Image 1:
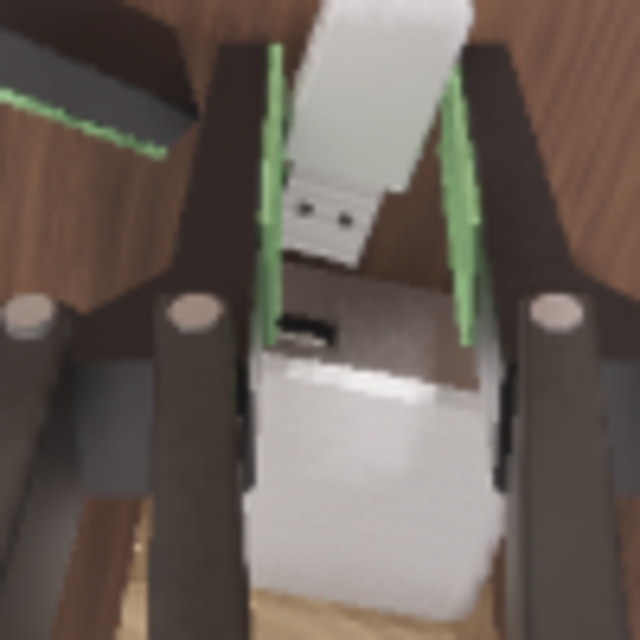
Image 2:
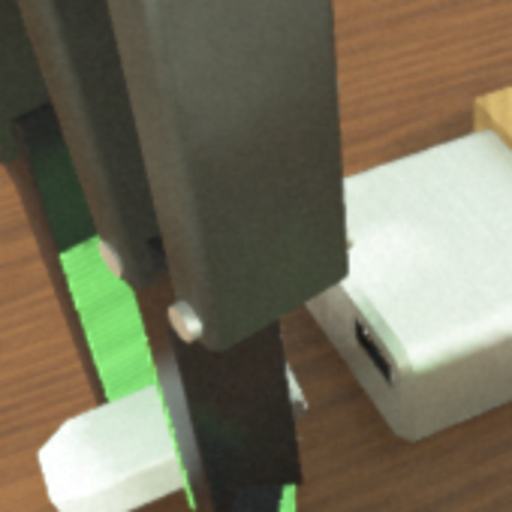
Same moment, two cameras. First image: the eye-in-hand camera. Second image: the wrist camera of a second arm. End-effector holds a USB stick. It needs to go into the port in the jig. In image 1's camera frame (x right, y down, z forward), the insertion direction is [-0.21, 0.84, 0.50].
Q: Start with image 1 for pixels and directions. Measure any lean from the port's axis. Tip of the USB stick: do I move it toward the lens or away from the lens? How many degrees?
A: Away from the lens, 11.0°
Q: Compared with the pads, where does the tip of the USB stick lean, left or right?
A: left
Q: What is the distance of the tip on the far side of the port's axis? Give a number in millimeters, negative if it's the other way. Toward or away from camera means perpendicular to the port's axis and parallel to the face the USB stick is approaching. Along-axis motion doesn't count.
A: -0.7
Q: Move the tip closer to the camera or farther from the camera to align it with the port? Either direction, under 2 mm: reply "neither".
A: neither
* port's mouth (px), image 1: (290, 327)
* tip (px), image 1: (309, 245)
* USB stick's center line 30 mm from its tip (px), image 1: (388, 32)
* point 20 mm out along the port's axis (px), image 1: (320, 206)
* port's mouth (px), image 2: (373, 351)
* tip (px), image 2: (294, 380)
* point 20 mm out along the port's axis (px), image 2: (261, 395)
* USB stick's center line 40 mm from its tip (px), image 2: (62, 480)
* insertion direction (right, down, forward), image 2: [0.88, -0.39, 0.28]
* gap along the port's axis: 14.2 mm
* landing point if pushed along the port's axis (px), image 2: (373, 349)
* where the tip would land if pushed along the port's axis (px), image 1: (288, 330)
